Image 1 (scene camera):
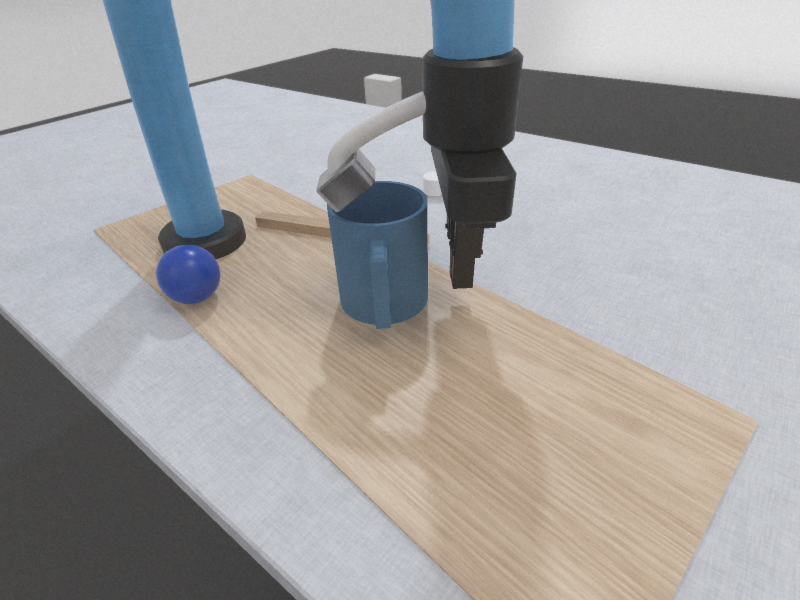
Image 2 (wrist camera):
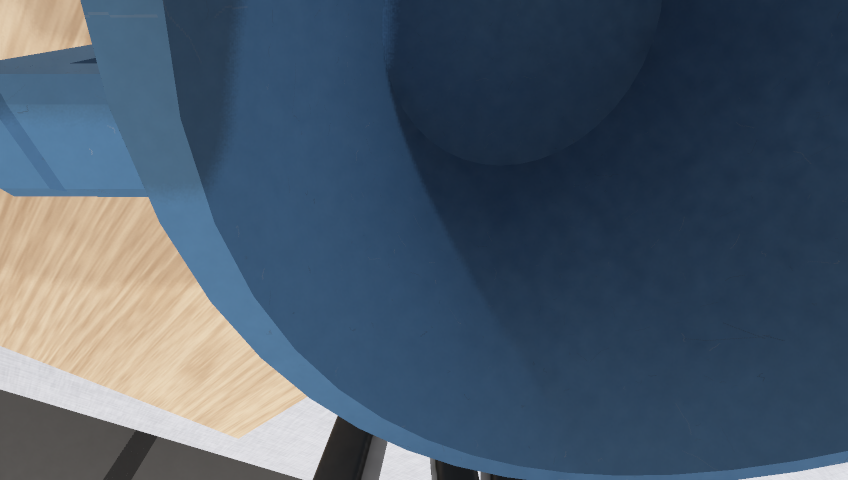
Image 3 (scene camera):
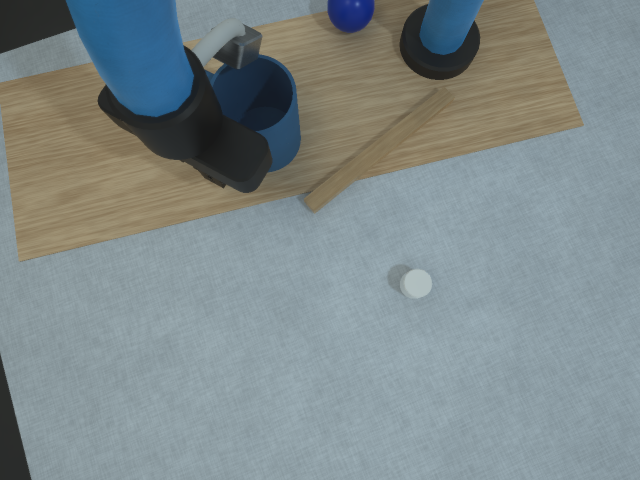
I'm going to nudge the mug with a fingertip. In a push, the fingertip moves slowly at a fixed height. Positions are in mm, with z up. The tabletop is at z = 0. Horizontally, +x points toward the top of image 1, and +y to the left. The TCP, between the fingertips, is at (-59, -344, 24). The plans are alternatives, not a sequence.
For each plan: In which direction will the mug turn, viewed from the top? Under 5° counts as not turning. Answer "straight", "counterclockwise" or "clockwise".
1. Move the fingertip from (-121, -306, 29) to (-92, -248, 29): clockwise
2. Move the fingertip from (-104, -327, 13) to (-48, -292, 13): counterclockwise
